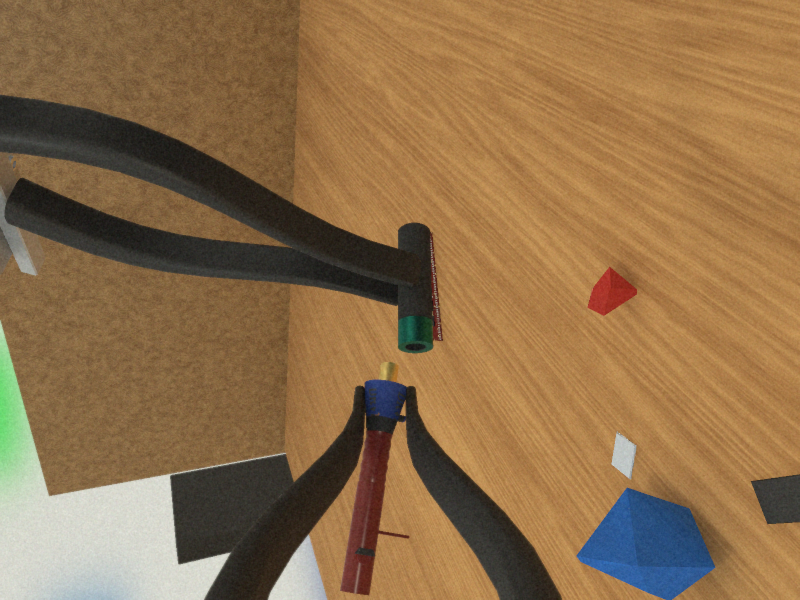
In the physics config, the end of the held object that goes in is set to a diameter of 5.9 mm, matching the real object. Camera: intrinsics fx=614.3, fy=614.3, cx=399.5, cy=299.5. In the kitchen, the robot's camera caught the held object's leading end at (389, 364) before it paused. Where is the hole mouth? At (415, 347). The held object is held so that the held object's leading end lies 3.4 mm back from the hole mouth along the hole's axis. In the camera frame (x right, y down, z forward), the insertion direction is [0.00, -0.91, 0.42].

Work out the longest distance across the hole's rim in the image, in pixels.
20
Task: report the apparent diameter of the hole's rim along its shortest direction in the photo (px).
7
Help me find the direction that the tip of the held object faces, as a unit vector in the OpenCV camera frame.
[0.14, -0.90, 0.40]
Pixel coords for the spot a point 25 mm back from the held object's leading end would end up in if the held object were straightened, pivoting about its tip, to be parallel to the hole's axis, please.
(389, 442)
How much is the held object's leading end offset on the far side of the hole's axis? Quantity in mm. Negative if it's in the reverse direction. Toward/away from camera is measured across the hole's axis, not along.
6.9
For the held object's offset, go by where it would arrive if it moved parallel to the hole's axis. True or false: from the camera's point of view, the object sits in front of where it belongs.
False
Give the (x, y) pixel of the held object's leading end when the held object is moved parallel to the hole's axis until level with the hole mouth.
(390, 354)
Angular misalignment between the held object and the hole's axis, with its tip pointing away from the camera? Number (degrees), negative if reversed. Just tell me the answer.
-1
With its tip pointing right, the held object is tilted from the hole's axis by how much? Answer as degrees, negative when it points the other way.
8
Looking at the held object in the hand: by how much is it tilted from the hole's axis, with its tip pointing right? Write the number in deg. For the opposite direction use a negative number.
8
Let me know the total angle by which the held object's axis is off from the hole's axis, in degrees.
8
